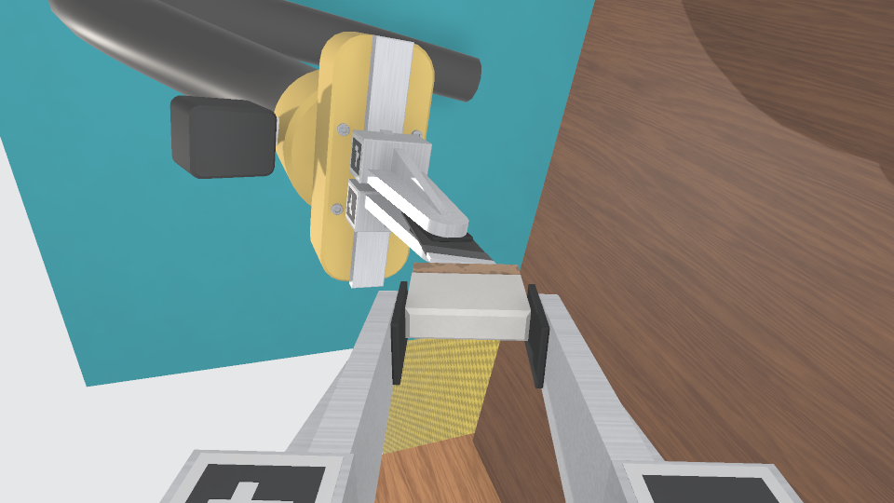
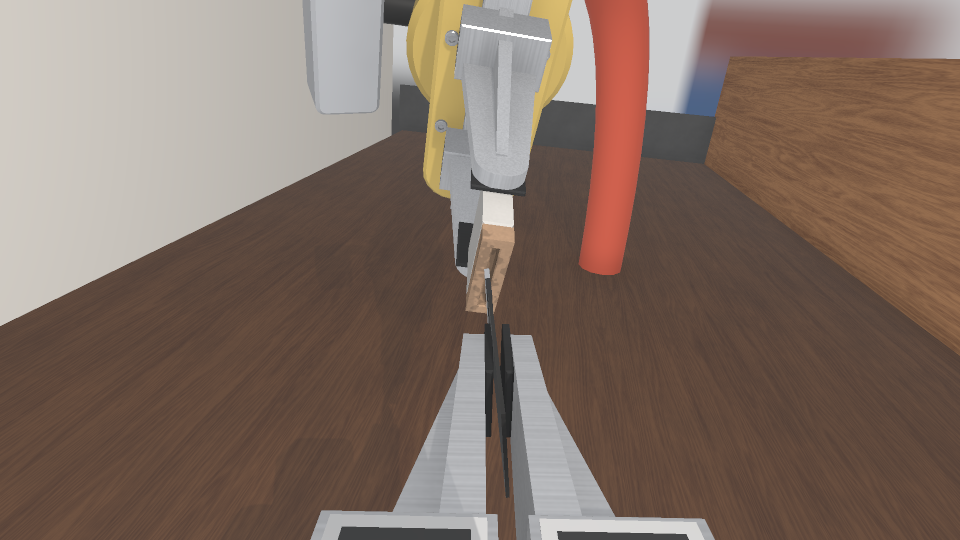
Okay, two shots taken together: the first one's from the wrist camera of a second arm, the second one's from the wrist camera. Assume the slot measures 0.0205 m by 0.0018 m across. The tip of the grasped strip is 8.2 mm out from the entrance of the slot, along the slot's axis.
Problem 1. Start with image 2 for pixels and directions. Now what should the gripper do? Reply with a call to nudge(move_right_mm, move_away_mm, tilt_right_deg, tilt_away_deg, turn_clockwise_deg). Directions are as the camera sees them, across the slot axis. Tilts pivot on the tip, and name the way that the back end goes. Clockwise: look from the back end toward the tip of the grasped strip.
nudge(-0.2, -0.1, -4, 16, 13)
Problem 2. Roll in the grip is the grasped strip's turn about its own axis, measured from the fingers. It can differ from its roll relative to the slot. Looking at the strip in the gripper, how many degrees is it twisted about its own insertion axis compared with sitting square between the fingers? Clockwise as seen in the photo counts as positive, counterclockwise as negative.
-5°
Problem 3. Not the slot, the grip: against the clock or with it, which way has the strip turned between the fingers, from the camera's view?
against
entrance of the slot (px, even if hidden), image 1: (465, 276)
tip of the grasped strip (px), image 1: (465, 264)
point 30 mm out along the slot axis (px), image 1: (463, 234)
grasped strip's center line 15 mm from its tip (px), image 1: (450, 244)
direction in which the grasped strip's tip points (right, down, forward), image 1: [0.26, 0.36, -0.89]
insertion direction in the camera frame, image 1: [-0.02, 0.39, -0.92]
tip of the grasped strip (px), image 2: (488, 305)
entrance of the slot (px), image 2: (488, 279)
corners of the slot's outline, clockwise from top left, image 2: (492, 248), (500, 249), (484, 306), (478, 305)
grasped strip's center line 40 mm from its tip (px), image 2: (504, 443)
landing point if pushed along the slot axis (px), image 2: (489, 279)
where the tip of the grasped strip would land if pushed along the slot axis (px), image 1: (465, 277)
